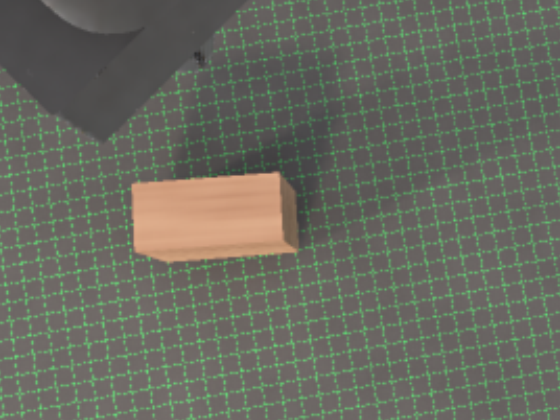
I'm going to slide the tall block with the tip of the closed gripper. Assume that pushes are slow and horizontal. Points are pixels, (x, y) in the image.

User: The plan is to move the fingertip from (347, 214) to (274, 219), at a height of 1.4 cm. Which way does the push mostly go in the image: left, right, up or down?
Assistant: left

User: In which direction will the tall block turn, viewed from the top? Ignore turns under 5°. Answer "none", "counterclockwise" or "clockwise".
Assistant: none
